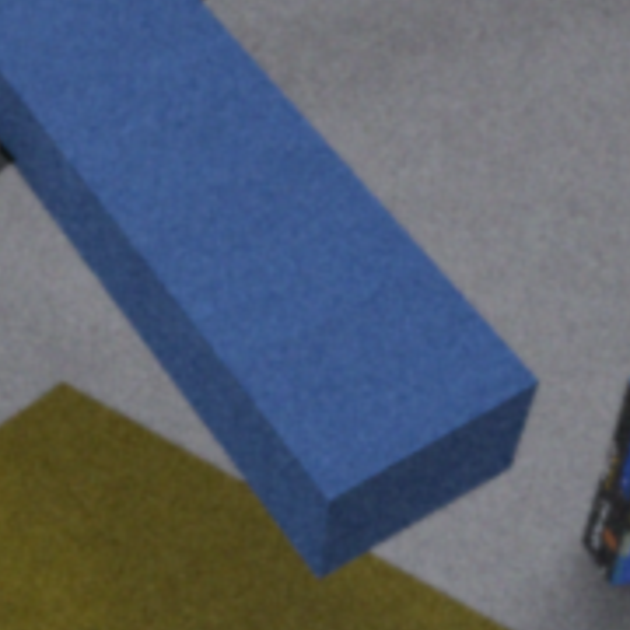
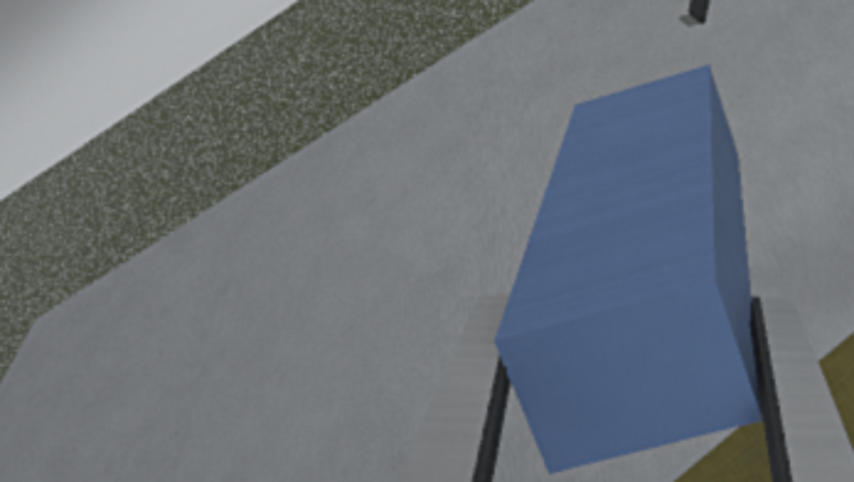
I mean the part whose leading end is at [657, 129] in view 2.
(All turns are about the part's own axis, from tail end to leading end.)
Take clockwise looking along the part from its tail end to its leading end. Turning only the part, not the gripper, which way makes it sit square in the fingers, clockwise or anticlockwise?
Clockwise

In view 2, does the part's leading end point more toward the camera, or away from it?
Away

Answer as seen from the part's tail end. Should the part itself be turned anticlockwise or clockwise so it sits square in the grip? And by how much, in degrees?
Clockwise, 19 deg

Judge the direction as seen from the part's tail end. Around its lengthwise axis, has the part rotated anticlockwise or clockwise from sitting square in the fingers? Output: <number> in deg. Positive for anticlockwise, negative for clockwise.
19
